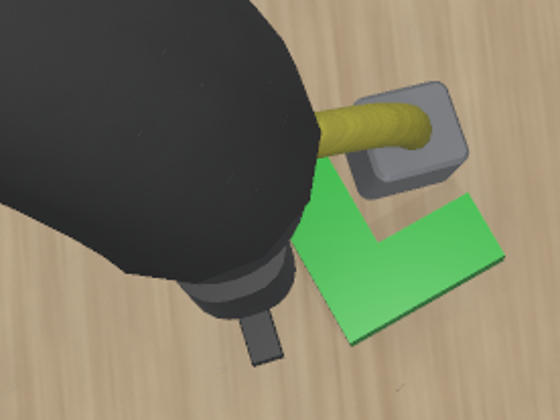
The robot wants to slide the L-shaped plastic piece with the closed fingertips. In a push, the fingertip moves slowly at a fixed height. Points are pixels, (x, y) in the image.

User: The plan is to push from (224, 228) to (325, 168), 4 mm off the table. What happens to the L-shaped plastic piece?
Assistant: It slides, and turns clockwise by about 30° (seen from above).
